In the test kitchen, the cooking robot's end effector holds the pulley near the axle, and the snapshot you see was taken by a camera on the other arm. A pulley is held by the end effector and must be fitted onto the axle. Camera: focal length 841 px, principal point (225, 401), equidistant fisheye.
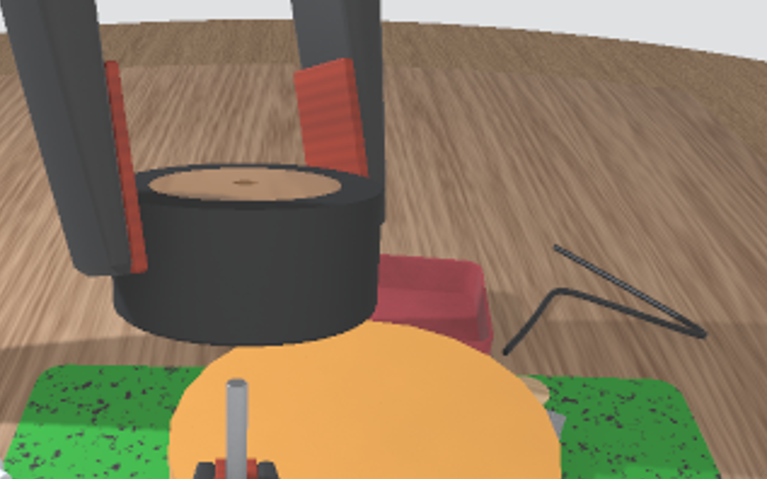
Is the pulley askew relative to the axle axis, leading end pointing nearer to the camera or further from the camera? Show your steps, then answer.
Leading end at (244, 301)
20 mm back along its center line: (245, 192)
If it were straight, that would be at (246, 195)
The difference has a component of 3.5 px further from the camera
At about 1.65 px/mm, that's 3.5 / 1.65 = 2.1 mm
Its rear end leans asin(2.1 / 20) = 6° that way, so its leading end points nearer to the camera
Answer: nearer

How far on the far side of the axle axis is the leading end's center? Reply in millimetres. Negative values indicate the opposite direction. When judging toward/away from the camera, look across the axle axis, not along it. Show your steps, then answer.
Leading end at (244, 301), axle at (237, 382)
Gap along the axis ≈ 14.9 mm
Pushed straight on, it lands at (244, 374)
Its miss has a component of 8.6 px further from the camera
Scale that way ≈ 2.62 px/mm
Offset = 8.6 / 2.62 = 3.3 mm
Answer: +3.3

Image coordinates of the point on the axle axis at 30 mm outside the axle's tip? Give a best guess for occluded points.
(238, 228)

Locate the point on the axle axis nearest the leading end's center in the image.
(237, 309)
